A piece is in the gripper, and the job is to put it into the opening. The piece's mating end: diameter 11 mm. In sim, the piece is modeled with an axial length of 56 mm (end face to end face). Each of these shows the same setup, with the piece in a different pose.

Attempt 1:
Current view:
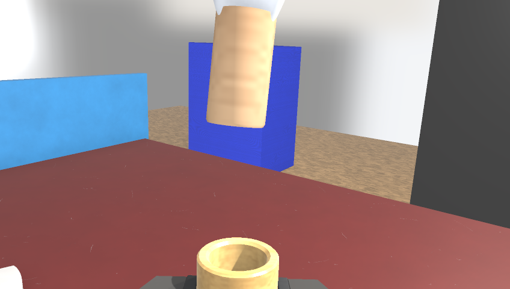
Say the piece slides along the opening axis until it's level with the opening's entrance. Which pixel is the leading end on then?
[231, 252]
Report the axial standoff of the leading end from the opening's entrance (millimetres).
26 mm

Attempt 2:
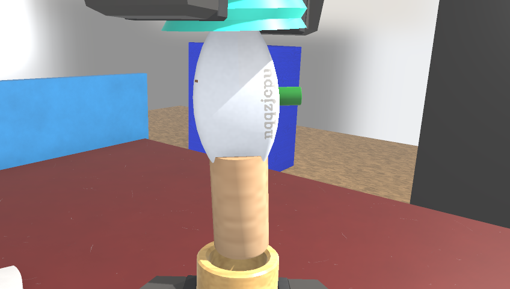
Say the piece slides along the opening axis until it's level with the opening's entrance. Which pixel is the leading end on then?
[241, 250]
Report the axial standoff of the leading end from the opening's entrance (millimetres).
1 mm
